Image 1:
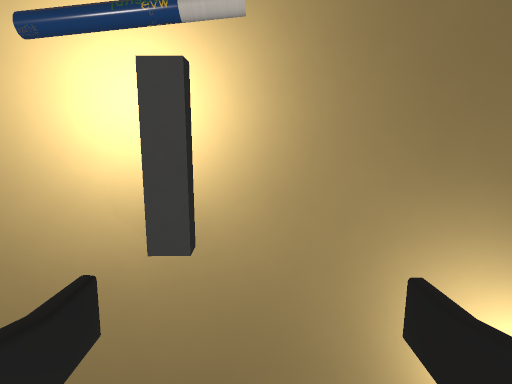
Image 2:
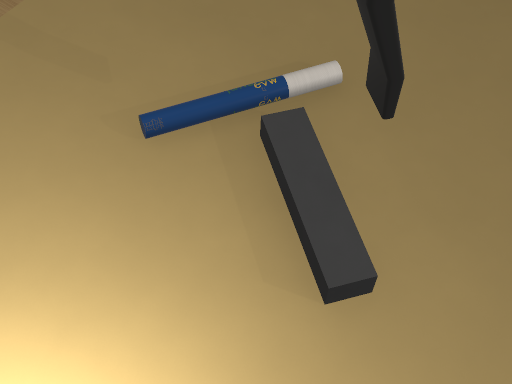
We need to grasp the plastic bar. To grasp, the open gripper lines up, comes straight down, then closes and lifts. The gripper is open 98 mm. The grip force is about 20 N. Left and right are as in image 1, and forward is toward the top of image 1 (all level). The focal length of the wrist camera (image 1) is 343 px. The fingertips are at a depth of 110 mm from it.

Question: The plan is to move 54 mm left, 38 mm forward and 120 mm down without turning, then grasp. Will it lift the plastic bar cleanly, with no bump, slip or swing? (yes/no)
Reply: yes

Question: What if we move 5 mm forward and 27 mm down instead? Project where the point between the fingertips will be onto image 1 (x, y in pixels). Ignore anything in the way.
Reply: (252, 262)

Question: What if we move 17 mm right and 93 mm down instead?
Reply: (282, 227)

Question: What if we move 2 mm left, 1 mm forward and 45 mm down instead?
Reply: (247, 255)

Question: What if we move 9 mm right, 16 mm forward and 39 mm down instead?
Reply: (273, 226)
